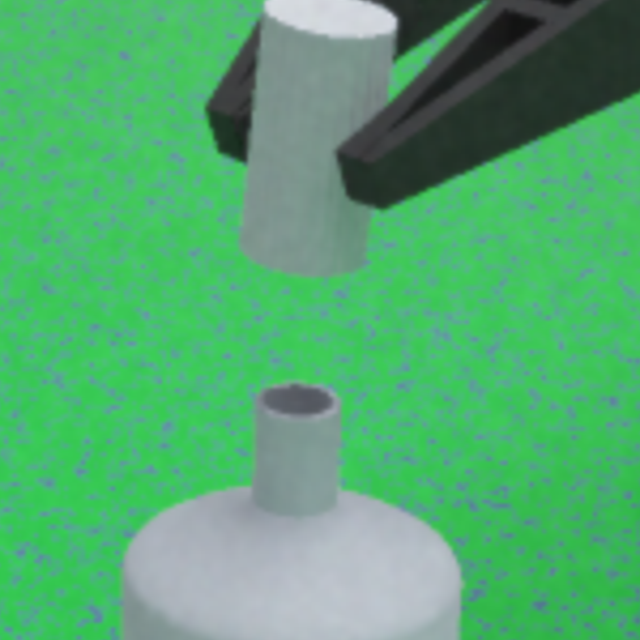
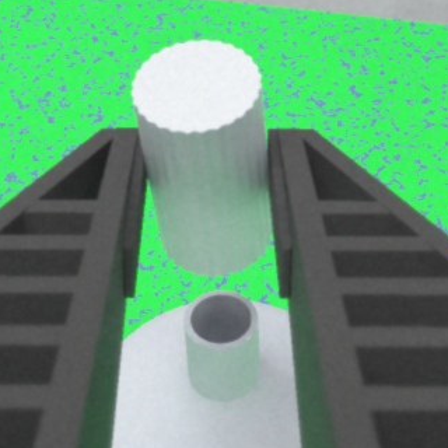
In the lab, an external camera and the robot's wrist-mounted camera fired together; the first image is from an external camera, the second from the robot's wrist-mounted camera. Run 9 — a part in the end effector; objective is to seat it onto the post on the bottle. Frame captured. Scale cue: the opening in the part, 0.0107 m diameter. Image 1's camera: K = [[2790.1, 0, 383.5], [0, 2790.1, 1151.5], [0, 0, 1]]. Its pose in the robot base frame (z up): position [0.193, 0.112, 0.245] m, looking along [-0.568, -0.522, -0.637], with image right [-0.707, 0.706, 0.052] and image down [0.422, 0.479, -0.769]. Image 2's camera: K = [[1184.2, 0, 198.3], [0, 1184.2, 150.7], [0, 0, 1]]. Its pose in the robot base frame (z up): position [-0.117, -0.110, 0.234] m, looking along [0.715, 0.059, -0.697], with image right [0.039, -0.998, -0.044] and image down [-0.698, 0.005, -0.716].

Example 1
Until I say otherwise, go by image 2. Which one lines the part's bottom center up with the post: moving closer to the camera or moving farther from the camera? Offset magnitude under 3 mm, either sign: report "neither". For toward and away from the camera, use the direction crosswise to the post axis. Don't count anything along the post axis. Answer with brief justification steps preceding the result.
Image 2: bottom at (216, 230), post at (221, 318)
Image 1: bottom at (302, 251), post at (298, 400)
Let g be the gap along the axis, d the offset away from image 2's camera, and s the offset to the right in image 2
s ≈ 0.0 mm
In image 2 it looks 10.9 mm out along the axis: 0.61 g + 0.79 d = 10.9
In image 1 it looks 15.9 mm out along the axis: 0.91 g - 0.31 d + 0.28 s = 15.9
Solving: g = 17.6 mm, d = 0.2 mm
So: neither
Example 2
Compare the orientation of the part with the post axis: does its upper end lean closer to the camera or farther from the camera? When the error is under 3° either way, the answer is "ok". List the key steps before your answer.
If it were straight, the part would be seen about 42° from end-on
It's seen about 38° from end-on
Its upper end leans 42 - 38 = 4° closer to the camera, so its bottom points farther from the camera
So: Closer
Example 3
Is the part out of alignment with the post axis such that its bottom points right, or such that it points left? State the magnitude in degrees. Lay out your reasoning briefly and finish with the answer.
Bottom at (216, 230)
20 mm back along its center line: (201, 120)
If it were straight, that would be at (210, 111)
The difference has a component of 9.8 px left
At about 8.91 px/mm, that's 9.8 / 8.91 = 1.1 mm
Its upper end leans asin(1.1 / 20) = 3° that way, so its bottom points right
So: Right, 3°
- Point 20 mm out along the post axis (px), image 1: (304, 229)
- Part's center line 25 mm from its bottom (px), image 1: (330, 20)
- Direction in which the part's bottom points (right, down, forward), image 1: [-0.14, 0.77, 0.62]
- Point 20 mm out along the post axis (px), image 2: (215, 218)
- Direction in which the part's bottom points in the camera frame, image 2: [0.10, 0.67, 0.74]
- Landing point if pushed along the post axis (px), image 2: (221, 317)
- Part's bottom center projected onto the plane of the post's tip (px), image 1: (297, 400)
